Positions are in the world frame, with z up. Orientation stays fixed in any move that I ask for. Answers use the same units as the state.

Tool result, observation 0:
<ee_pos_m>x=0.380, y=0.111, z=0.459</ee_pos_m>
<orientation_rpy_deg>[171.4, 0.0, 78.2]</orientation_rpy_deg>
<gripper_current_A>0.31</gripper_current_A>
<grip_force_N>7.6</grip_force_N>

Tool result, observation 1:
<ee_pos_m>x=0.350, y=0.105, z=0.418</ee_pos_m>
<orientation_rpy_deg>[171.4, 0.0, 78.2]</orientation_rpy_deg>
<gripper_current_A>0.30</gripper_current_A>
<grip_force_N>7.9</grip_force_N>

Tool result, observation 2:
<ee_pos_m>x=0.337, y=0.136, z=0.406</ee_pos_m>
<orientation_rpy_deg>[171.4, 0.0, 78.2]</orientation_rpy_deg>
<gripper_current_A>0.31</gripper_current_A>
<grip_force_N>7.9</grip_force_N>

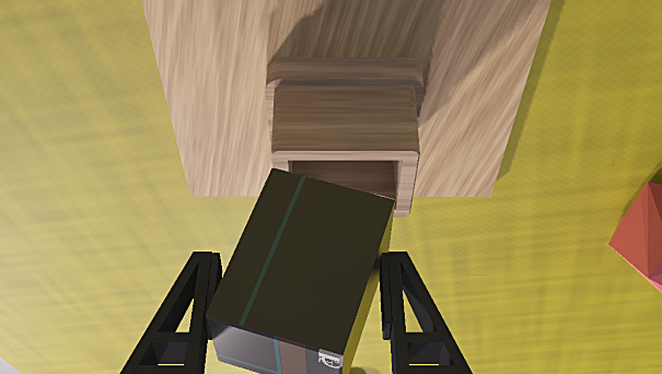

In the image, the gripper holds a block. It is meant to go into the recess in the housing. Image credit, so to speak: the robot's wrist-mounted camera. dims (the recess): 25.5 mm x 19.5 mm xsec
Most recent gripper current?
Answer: 0.31 A
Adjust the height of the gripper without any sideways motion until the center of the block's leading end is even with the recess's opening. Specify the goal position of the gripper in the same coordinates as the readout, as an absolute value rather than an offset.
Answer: x=0.337, y=0.136, z=0.386
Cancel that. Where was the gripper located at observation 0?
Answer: x=0.380, y=0.111, z=0.459
